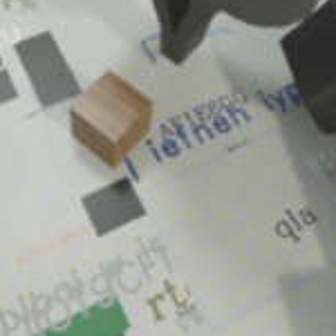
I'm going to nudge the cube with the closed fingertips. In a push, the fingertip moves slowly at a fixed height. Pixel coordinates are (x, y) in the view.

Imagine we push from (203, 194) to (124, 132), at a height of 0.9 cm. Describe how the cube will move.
It slides along with almost no turn.
